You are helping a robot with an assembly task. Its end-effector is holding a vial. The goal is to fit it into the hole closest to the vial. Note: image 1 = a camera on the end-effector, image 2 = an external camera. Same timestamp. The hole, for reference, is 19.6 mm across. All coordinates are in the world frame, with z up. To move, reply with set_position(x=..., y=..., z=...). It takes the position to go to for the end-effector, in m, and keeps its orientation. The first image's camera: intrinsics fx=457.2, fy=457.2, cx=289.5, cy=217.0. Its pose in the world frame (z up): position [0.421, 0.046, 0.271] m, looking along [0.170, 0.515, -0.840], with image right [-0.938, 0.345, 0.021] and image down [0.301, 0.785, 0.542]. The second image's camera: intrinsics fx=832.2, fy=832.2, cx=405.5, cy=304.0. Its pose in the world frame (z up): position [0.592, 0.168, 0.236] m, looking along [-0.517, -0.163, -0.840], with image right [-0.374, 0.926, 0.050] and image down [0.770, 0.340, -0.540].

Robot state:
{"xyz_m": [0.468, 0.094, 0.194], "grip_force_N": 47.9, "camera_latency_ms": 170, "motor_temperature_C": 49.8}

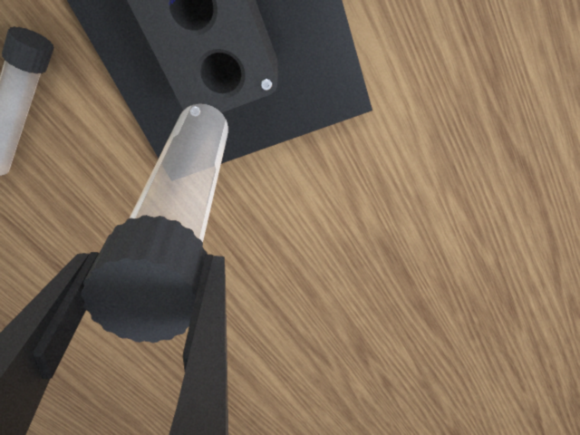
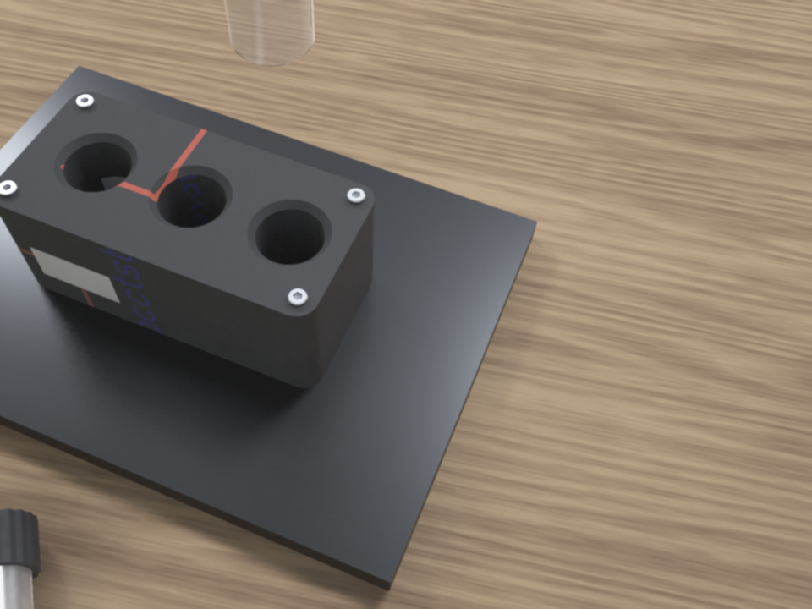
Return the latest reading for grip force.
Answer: 47.9 N

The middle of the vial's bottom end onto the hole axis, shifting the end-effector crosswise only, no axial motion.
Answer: set_position(x=0.469, y=0.093, z=0.194)
